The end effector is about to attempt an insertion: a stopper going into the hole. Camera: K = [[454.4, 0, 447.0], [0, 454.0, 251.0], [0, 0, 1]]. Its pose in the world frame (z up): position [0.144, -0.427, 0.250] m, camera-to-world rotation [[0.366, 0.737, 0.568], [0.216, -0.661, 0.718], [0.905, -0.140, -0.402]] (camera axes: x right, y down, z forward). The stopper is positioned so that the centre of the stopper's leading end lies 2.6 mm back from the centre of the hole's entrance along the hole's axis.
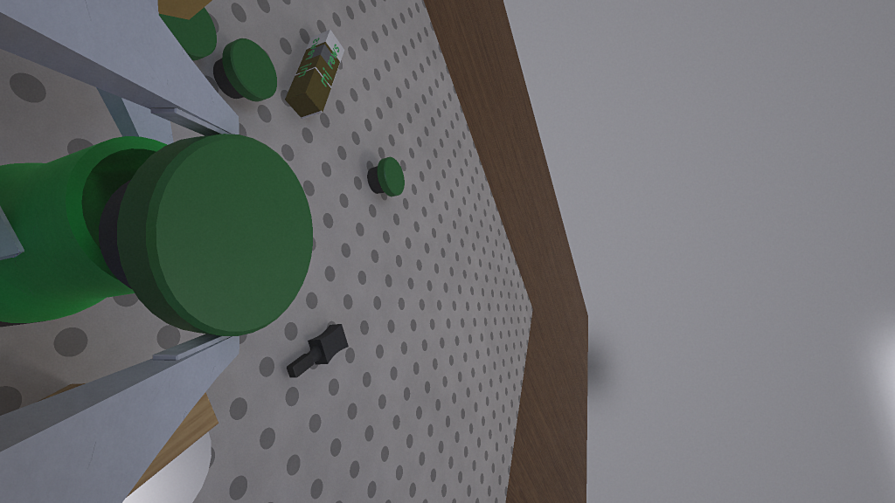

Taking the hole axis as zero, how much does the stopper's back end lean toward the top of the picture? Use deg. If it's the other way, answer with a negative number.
-9
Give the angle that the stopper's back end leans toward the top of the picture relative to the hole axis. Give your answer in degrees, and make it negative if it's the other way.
-9
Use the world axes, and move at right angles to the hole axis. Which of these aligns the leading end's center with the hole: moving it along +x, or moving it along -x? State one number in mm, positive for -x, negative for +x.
4
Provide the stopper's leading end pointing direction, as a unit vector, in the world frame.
[-0.13, 0.10, -0.99]
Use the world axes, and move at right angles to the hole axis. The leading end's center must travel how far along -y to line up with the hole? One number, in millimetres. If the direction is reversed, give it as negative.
-4
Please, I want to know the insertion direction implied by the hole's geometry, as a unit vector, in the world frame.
[-0.01, 0.00, -1.00]
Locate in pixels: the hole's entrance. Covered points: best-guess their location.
[155, 212]
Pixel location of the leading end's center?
[165, 235]
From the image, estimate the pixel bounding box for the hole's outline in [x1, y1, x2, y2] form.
[82, 148, 212, 276]
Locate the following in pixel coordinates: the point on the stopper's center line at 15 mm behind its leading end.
[213, 235]
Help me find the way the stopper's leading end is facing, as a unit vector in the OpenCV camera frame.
[-0.92, -0.02, 0.40]
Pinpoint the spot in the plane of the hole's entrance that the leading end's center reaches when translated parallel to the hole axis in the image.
[158, 236]
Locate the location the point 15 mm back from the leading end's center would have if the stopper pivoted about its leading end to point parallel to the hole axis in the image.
[212, 224]
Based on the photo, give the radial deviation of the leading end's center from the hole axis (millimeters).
5
